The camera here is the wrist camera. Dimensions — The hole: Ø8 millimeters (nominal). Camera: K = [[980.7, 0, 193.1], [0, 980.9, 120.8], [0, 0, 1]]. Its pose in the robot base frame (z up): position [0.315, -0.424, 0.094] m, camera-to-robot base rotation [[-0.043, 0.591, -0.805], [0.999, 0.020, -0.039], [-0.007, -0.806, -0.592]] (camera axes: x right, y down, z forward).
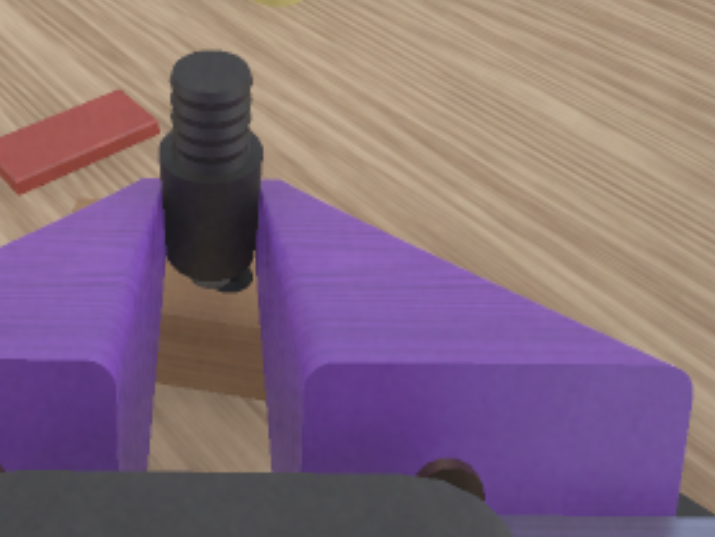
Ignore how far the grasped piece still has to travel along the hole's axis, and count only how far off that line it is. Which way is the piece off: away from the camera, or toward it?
toward

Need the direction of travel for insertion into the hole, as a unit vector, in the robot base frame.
[0.00, 0.00, -1.00]

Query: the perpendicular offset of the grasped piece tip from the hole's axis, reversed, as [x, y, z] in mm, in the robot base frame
[-7.4, 3.0, 0.0]

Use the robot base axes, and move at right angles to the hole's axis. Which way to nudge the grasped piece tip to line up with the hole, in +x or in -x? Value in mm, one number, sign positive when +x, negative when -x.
-7.4

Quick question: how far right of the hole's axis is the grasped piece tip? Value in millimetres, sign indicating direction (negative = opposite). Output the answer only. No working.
-3.1

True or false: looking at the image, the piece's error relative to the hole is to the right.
False
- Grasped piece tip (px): [210, 273]
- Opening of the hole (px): [229, 275]
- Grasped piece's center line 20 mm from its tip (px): [210, 176]
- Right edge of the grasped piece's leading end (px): [232, 273]
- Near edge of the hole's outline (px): [229, 293]
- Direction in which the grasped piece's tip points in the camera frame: [0.01, 0.81, 0.59]
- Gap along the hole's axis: 7.9 mm
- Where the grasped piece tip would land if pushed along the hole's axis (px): [210, 308]
